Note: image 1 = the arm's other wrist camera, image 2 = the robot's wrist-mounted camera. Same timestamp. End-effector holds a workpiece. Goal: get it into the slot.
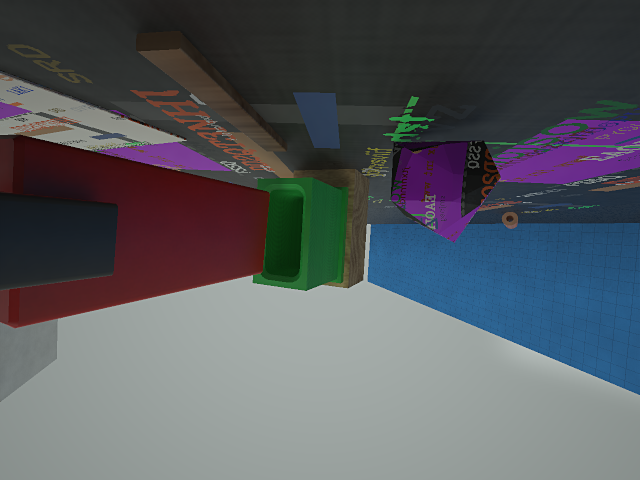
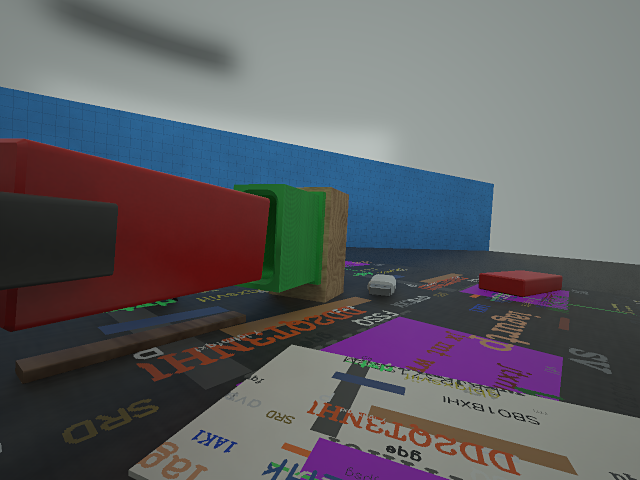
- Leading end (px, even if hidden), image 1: (254, 231)
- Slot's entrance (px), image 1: (281, 232)
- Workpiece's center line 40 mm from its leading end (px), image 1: (160, 231)
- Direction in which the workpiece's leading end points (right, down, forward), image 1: [0.39, -0.02, 0.92]
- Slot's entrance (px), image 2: (255, 236)
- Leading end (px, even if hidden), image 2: (253, 237)
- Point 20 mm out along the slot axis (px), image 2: (222, 236)
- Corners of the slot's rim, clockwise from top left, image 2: (241, 194), (274, 194), (270, 280), (237, 276)
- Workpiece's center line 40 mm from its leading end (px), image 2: (160, 236)
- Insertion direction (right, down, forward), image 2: [0.39, -0.01, 0.92]
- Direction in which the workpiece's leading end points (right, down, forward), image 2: [0.39, 0.00, 0.92]
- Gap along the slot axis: 9.8 mm
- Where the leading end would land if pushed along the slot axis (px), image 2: (267, 237)
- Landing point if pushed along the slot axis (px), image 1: (268, 231)
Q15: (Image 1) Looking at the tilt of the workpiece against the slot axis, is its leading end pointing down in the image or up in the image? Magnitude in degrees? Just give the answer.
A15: Up, 1 degree
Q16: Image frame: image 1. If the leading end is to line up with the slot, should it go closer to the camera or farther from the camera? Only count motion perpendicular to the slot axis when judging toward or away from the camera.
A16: Closer
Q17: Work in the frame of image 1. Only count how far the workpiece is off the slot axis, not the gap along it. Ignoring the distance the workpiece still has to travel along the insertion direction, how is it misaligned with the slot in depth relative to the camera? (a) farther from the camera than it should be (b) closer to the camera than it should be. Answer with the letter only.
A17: a
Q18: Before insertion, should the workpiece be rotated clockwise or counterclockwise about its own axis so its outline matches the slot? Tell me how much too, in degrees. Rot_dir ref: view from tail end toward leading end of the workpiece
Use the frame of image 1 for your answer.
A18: Counterclockwise, 4 degrees
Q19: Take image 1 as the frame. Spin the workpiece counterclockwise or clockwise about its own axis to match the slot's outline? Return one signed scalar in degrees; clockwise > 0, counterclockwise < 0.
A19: -4
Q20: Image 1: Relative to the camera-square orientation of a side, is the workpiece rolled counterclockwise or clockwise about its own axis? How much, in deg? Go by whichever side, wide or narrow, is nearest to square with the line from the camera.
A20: Clockwise, 6 degrees
